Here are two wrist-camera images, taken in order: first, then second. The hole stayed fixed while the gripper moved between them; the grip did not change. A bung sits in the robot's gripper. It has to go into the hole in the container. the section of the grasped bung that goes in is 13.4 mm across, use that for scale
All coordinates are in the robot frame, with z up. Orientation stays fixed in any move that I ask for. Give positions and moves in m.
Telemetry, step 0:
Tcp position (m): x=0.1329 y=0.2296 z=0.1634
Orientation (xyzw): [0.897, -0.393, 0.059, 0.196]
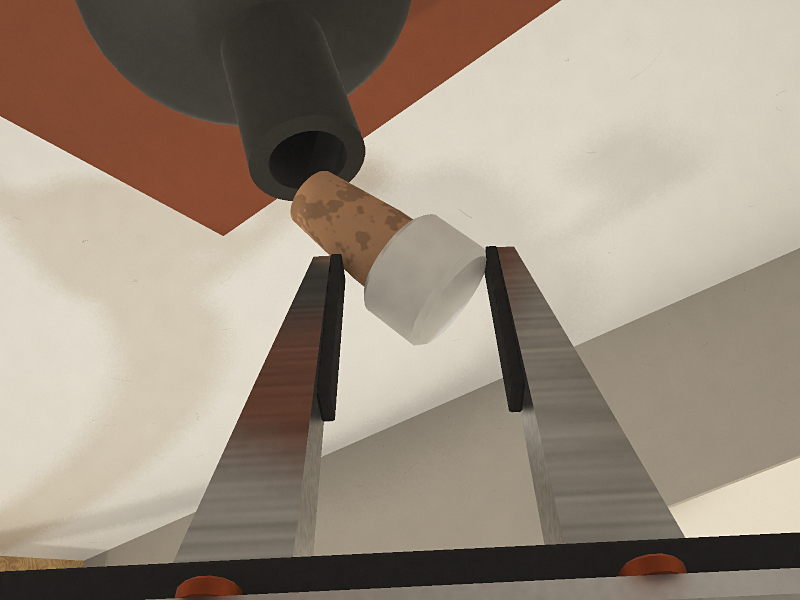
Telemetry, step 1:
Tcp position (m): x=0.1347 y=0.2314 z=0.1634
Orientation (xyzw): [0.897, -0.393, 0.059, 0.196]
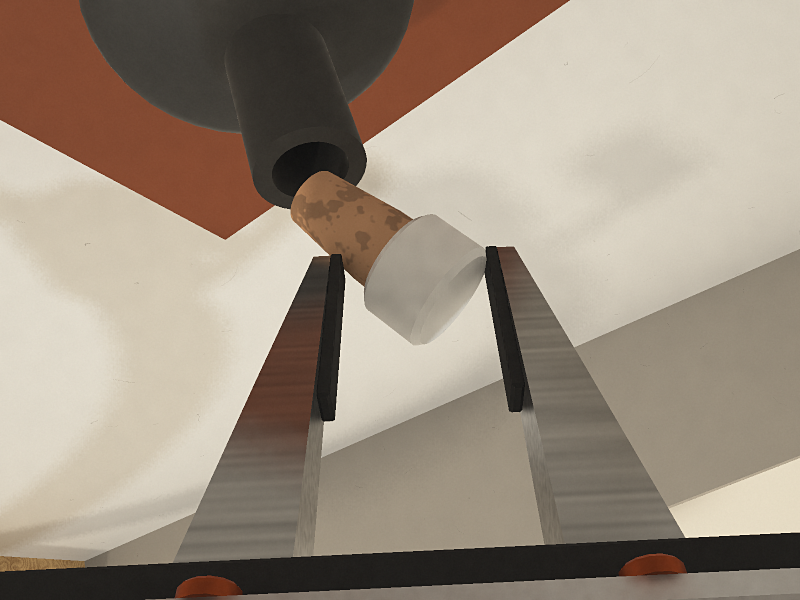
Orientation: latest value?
[0.897, -0.393, 0.059, 0.196]
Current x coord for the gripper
0.1347 m
